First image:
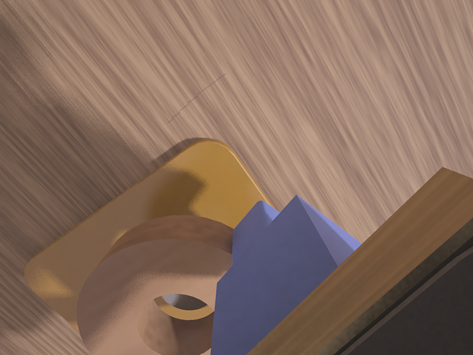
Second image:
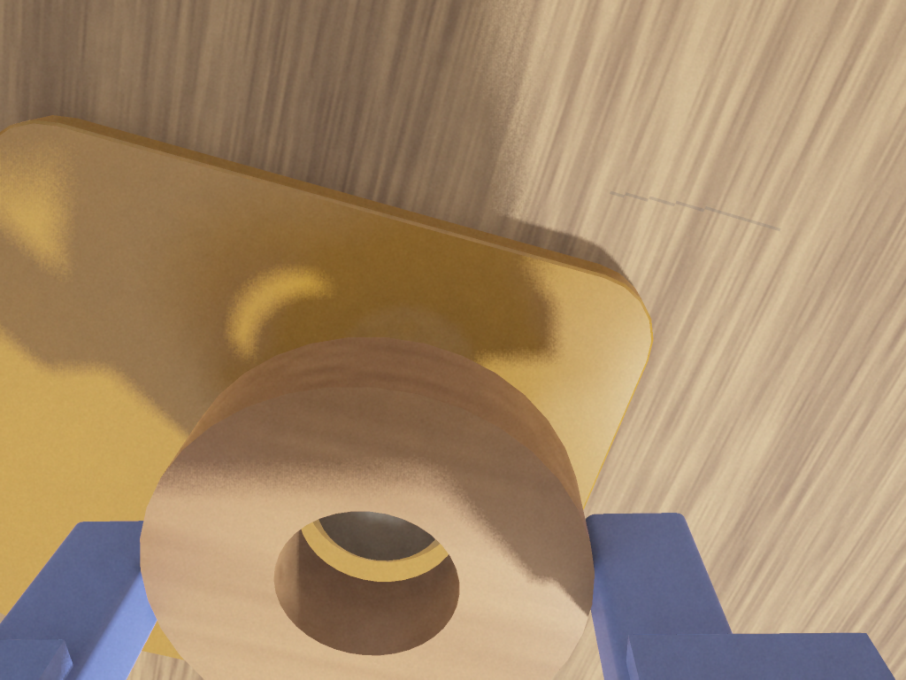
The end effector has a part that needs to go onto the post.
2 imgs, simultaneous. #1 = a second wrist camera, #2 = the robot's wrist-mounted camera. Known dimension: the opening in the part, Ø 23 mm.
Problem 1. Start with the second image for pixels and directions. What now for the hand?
It's lined up and straight, so guide it straight on.
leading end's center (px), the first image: (186, 292)
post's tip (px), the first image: (187, 288)
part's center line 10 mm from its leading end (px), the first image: (181, 317)
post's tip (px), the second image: (381, 509)
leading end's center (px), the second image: (379, 518)
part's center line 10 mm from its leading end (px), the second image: (370, 567)
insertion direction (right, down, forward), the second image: [0.03, -0.41, 0.91]
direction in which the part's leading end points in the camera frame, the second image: [0.03, -0.41, 0.91]
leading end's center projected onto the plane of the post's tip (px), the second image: (381, 509)
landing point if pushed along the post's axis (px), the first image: (187, 288)
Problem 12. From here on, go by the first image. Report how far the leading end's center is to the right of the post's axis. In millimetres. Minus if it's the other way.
0.1
